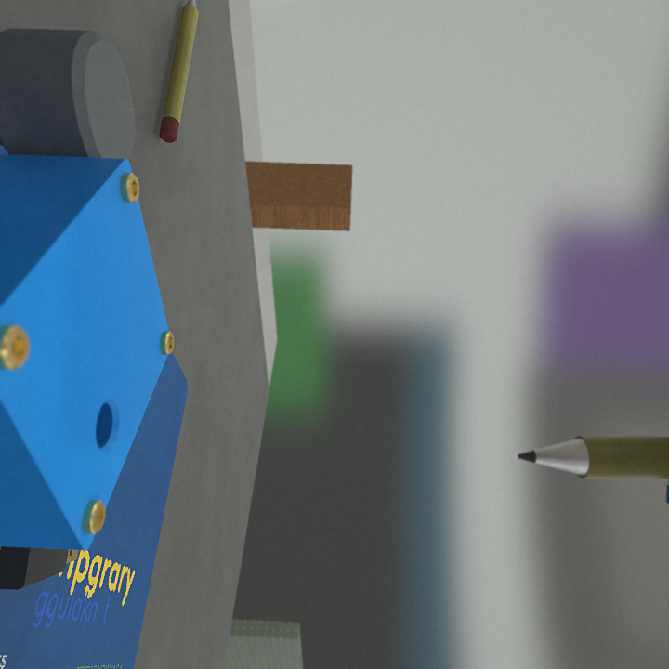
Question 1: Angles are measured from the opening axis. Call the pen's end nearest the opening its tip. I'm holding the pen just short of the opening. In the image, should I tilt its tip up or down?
Up
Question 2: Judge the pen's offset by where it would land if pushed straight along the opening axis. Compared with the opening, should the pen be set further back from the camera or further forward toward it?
Further back
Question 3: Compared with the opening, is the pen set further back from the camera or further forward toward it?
Further forward
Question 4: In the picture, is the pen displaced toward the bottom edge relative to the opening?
Yes
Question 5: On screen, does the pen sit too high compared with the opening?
No
